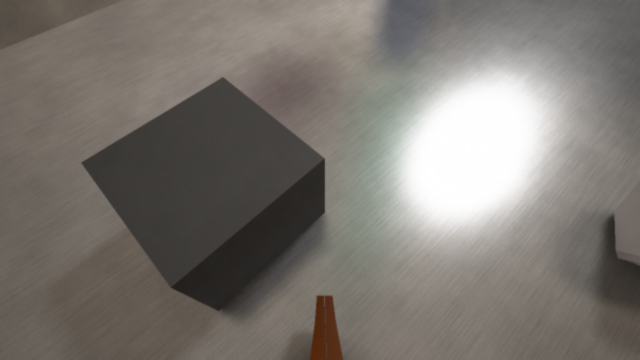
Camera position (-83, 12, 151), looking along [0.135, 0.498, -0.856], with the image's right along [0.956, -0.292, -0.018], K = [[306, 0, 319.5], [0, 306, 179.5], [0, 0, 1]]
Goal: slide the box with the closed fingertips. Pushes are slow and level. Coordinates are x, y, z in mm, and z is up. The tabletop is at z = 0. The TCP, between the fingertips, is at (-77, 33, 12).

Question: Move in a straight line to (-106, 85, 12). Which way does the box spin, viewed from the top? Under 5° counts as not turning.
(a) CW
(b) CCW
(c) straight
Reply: c
